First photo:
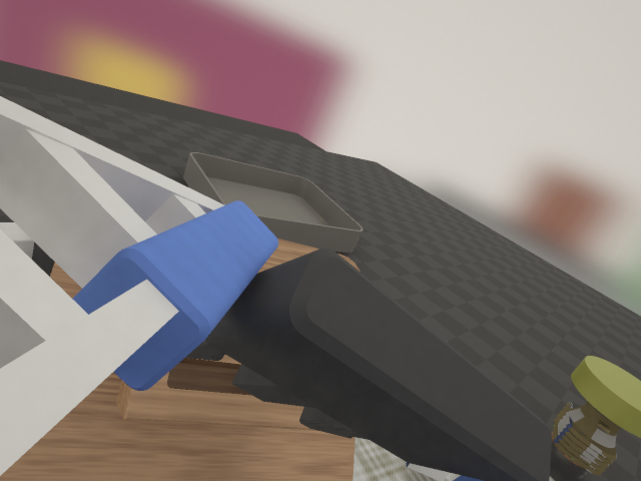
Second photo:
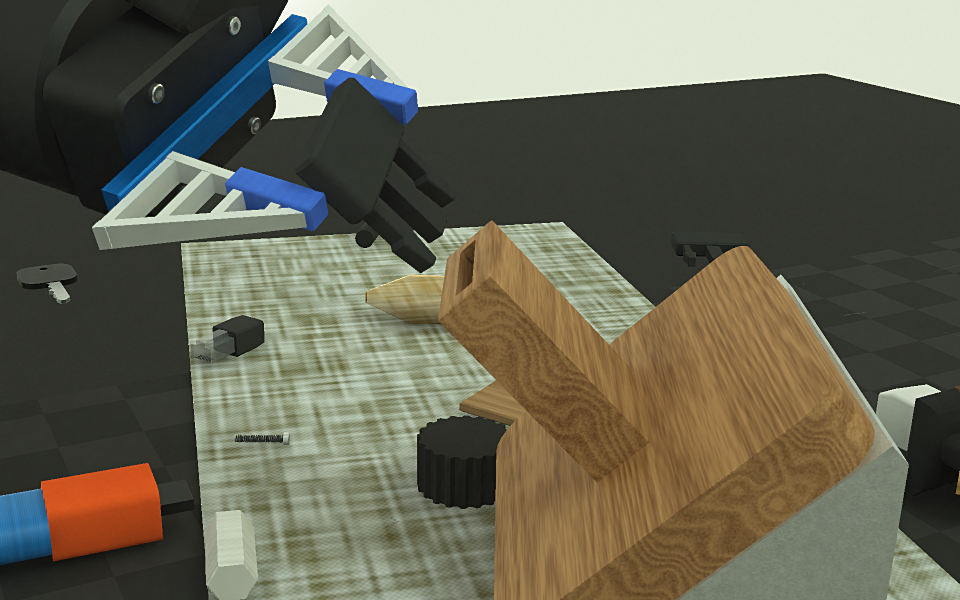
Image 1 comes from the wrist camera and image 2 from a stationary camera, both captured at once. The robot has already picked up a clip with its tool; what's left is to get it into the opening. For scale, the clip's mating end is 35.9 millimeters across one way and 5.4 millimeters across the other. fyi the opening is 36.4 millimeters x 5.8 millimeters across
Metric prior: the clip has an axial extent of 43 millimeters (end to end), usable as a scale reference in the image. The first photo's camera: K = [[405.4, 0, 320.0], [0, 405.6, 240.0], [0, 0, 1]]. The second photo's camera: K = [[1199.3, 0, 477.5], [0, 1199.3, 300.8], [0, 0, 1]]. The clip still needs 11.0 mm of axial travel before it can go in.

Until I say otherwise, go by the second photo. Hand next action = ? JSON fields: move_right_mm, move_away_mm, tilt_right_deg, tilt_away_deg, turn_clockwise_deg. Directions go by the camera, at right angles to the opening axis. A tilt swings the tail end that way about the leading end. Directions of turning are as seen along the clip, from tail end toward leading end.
{"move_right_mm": -1.2, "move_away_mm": -4.7, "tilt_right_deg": 2, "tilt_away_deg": 9, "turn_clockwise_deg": -20}

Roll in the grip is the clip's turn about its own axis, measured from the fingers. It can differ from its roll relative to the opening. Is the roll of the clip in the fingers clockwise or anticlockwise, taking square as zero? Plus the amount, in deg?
Anticlockwise, 15.7°

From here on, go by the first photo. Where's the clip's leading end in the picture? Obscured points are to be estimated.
[253, 378]

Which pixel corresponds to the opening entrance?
[258, 381]

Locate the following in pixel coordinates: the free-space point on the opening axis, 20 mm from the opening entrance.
[296, 381]

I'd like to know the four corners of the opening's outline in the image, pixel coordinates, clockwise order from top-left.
[172, 356], [335, 375], [333, 402], [165, 387]

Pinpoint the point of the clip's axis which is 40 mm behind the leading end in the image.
[426, 384]

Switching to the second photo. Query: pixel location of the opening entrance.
[466, 266]

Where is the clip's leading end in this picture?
[439, 231]

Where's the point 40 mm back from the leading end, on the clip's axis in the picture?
[332, 130]

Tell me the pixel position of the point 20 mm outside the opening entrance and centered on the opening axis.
[414, 213]

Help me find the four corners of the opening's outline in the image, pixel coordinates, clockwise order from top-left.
[460, 252], [475, 239], [472, 282], [455, 296]

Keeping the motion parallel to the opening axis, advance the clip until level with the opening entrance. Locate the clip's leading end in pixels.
[466, 260]

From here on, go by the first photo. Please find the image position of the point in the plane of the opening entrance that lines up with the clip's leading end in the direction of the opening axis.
[236, 378]

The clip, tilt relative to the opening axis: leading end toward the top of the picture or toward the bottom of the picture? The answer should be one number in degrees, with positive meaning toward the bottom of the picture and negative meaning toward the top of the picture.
-0.9
